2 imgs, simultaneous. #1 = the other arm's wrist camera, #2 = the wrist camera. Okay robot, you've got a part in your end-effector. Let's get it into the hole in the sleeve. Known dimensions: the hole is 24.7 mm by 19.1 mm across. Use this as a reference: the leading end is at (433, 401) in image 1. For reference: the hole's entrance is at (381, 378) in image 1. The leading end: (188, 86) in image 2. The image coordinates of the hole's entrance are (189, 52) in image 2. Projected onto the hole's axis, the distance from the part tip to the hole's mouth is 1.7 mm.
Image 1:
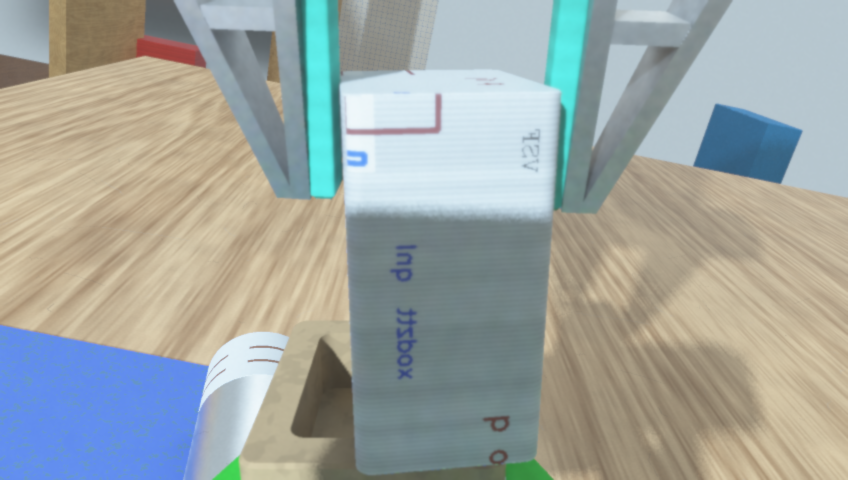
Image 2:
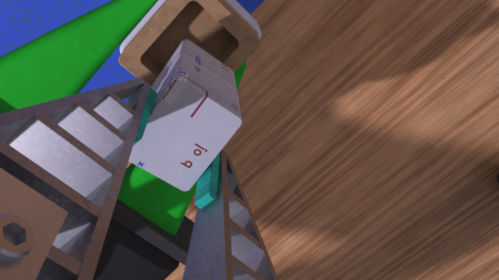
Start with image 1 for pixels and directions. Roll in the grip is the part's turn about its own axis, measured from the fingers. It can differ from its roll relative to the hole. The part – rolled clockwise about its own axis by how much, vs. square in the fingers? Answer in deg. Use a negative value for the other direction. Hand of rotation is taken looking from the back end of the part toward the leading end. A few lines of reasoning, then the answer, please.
Across its leading end, its midline runs from (353, 407) to (510, 395)
Square in the fingers, that would run from (354, 398) to (512, 403)
So it's rolled about 11° anticlockwise
So: -11
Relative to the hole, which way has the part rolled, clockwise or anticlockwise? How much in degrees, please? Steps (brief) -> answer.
Across its leading end, its midline runs from (353, 407) to (510, 395)
Matched to the hole, that would run from (353, 401) to (512, 401)
So it's rolled about 7° anticlockwise
So: Anticlockwise, 7°
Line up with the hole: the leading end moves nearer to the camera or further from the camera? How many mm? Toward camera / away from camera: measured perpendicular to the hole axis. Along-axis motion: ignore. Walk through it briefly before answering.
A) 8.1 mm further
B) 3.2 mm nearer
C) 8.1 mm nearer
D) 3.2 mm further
Image 1: leading end at (433, 401), hole at (381, 378)
Image 2: leading end at (188, 86), hole at (189, 52)
Let g be the gap along the axis, d the offset away from image 1's camera, and s the offset to the right in image 1
s ≈ 6.2 mm
In image 1 it looks -2.8 mm out along the axis: 0.86 g + 0.52 d - 0.02 s = -2.8
In image 2 it looks 10.2 mm out along the axis: 0.27 g - 0.82 d + 0.5 s = 10.2
Solving: g = 1.8 mm, d = -8.1 mm
So: A
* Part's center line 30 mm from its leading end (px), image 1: (434, 141)
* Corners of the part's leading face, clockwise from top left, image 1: (351, 355), (487, 346), (540, 461), (356, 477)
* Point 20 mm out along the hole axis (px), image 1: (377, 228)
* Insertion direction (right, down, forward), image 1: [0.00, 0.95, 0.33]
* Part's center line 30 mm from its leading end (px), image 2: (183, 128)
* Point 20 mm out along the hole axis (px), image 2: (186, 72)
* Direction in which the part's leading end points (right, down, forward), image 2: [-0.08, -0.45, 0.89]
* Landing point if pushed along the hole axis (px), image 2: (188, 84)
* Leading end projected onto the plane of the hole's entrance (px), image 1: (432, 413)
